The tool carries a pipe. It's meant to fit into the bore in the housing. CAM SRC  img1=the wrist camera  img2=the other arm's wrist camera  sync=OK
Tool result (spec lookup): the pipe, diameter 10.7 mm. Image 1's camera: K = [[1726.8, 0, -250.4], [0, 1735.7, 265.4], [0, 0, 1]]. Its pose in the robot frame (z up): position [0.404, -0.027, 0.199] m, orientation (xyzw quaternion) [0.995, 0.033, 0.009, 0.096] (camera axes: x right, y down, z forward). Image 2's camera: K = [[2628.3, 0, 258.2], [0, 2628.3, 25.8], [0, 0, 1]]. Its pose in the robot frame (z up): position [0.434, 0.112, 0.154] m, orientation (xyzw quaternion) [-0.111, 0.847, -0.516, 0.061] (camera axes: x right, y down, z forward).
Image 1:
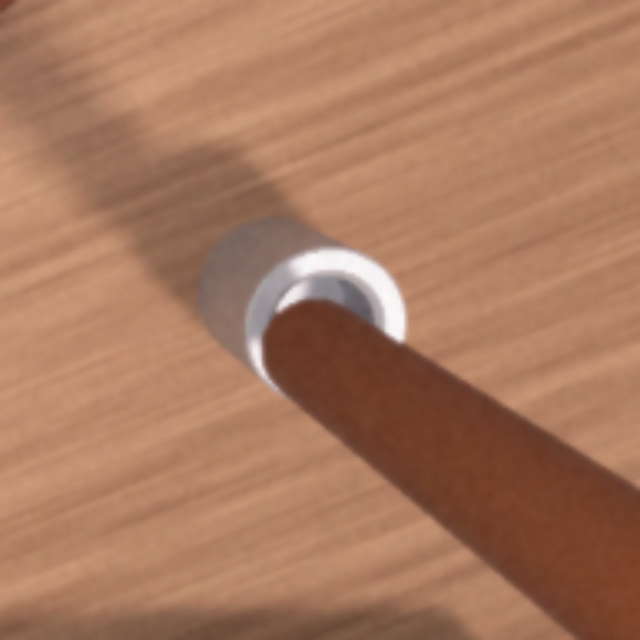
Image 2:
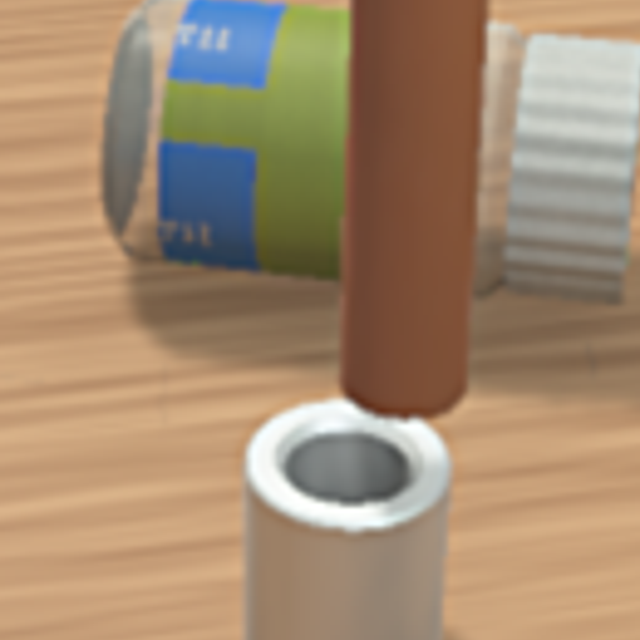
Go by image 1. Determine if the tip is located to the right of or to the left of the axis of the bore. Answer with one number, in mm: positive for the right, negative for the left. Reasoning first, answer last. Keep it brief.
Tip at (311,348), bore at (326,327)
Gap along the axis ≈ 8.1 mm
Pushed straight in, it lands at (286,330)
Its miss has a component of 39.9 px to the left
Scale that way ≈ 9.3 px/mm
Offset = 39.9 / 9.3 = 4.3 mm
=> -4.3

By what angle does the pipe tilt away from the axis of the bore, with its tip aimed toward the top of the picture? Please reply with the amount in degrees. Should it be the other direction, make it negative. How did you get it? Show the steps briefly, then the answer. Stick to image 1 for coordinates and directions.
Tip at (311,348)
50 mm back along its center line: (535,510)
If it were straight, that would be at (535,510)
The difference has a component of 0.0 px toward the bottom of the picture
At about 13.02 px/mm, that's 0.0 / 13.02 = 0.0 mm
Its tail end leans asin(0.0 / 50) = 0° that way
=> 0

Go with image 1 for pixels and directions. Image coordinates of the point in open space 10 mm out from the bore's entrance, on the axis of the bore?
(360,350)

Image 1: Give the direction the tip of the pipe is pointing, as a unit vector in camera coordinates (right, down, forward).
[-0.01, -0.19, 0.98]

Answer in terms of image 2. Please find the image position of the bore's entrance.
(348,459)

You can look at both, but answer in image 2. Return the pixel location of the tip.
(402,383)

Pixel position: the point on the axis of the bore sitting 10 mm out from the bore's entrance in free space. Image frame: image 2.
(351,361)

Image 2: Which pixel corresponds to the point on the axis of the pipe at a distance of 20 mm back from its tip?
(412,175)

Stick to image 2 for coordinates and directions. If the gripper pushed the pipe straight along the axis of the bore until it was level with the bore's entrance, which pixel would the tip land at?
(399,463)
